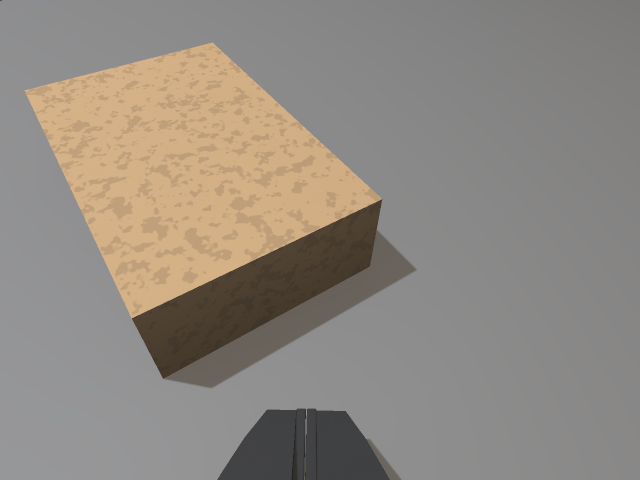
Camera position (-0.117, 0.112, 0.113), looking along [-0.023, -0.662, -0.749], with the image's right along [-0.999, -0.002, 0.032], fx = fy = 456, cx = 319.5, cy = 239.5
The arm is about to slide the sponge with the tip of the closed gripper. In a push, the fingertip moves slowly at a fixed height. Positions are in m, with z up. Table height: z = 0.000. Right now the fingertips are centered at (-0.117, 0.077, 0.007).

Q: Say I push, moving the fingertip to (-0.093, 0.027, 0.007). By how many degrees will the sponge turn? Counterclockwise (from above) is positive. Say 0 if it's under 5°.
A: 0

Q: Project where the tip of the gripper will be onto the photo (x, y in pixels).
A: (227, 259)

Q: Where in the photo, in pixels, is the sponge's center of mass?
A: (192, 176)

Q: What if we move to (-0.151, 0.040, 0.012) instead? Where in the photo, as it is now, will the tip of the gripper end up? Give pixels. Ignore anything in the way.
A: (435, 291)

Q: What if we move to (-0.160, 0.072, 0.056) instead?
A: (589, 299)
